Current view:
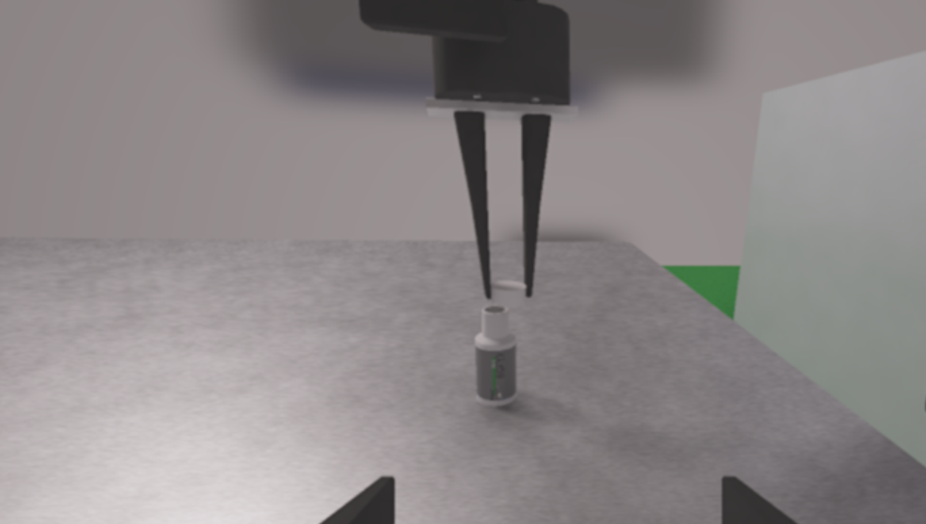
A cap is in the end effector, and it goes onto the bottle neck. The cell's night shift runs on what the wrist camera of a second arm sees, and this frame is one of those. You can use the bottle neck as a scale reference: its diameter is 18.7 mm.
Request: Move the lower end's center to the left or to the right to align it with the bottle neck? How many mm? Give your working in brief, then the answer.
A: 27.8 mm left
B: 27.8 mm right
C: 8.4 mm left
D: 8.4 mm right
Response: Lower end at [507, 302], bottle neck at [495, 309]
Gap along the axis ≈ 9.2 mm
Pushed straight on, it lands at [507, 315]
Its miss has a component of 12.4 px to the right
Scale that way ≈ 1.48 px/mm
Offset = 12.4 / 1.48 = 8.4 mm
Answer: C
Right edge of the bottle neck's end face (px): [508, 309]
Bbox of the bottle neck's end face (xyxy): [481, 305, 508, 313]
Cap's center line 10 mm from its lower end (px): [508, 287]
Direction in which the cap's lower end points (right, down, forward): [-0.08, 0.96, 0.26]
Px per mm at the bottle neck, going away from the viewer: 0.5
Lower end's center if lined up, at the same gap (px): [495, 296]
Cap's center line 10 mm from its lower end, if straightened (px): [507, 287]
